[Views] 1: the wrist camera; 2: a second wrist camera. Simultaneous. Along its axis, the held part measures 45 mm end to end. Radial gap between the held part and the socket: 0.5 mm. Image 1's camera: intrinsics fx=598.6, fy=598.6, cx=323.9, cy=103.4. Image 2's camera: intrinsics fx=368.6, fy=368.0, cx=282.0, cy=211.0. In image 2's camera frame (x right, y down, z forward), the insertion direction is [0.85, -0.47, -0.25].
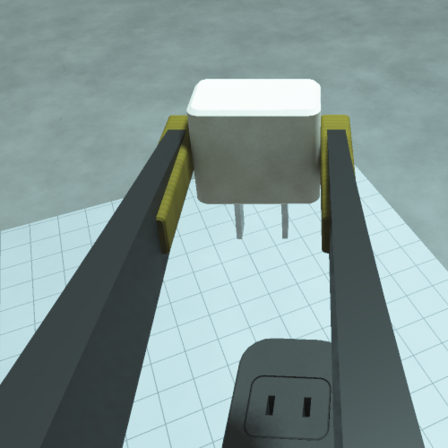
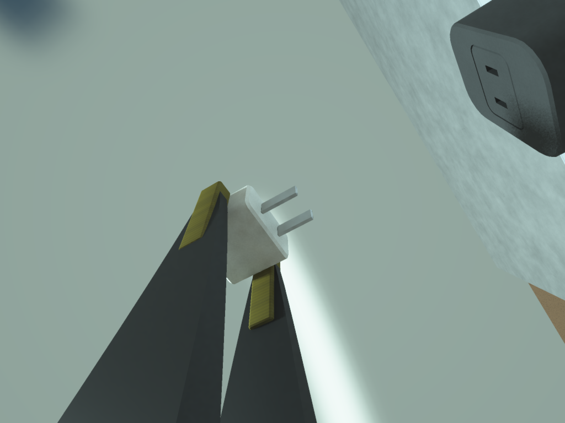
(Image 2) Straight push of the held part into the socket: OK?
No. Turn the held part 4° clockwise, as seen from its back end. Shift the held part 2.7 mm toward the top of the picture and 3.6 mm nearer to the camera. Then guide it straight in.
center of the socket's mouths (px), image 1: [288, 406]
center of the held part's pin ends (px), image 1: [263, 232]
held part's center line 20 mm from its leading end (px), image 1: [260, 175]
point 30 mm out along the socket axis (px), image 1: [284, 348]
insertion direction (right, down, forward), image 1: [0.01, 0.87, 0.50]
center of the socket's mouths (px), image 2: [496, 87]
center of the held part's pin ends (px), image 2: [304, 202]
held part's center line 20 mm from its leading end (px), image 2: [262, 224]
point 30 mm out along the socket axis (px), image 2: [413, 133]
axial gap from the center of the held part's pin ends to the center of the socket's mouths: 77.6 mm
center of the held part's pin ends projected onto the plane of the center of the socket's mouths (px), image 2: [496, 96]
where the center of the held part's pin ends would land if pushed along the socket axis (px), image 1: [277, 401]
